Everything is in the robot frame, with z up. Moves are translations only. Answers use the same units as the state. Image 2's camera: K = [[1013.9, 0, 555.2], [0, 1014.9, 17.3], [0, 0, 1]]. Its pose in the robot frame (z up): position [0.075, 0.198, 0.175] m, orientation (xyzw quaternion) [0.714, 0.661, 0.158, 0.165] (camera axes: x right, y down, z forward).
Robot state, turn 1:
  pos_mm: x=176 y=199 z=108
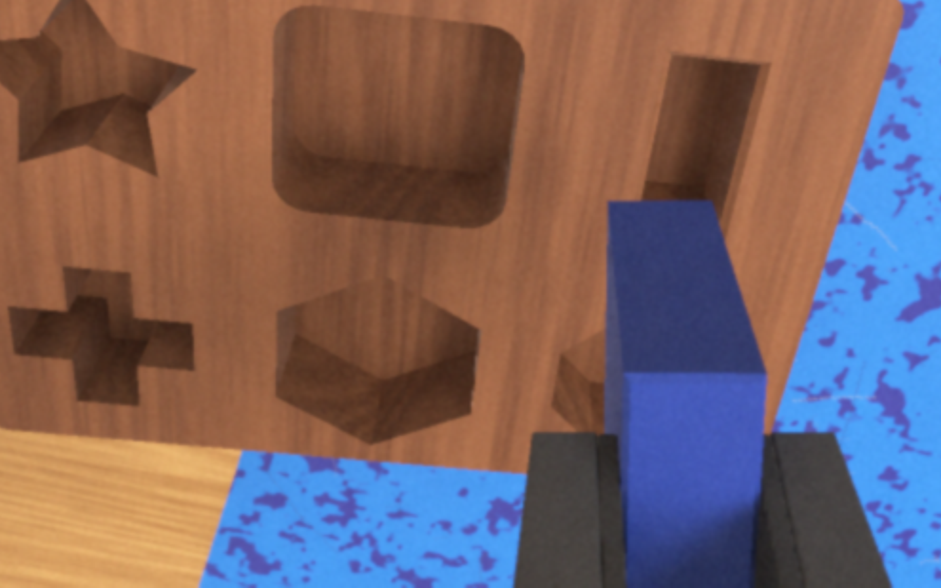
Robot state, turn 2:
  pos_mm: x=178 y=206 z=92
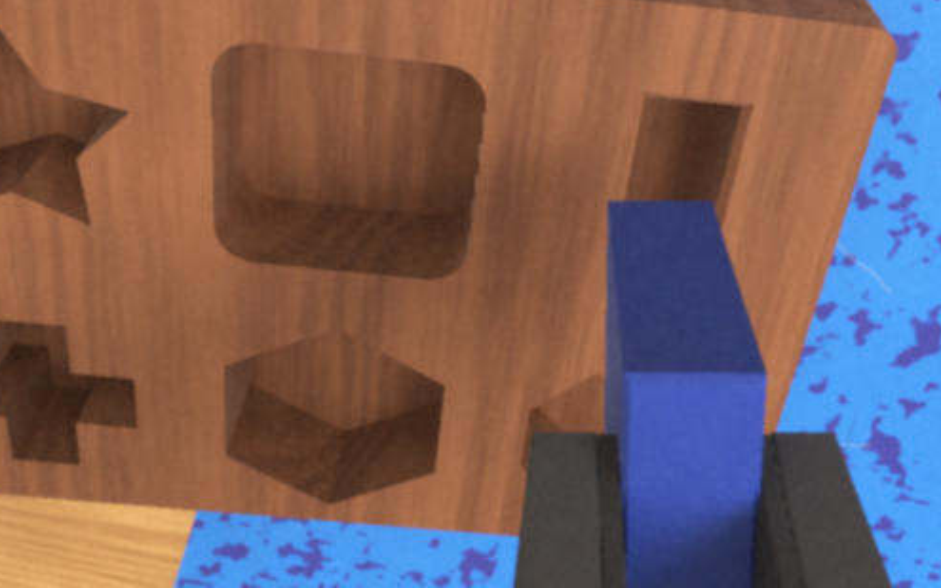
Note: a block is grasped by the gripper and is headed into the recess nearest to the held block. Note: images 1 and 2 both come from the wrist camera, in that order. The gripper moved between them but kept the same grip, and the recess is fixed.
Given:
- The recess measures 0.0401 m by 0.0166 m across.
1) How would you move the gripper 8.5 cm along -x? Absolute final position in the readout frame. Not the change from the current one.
x=93 y=206 z=92
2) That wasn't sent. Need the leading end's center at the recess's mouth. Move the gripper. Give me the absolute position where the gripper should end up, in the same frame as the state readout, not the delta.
x=179 y=212 z=63
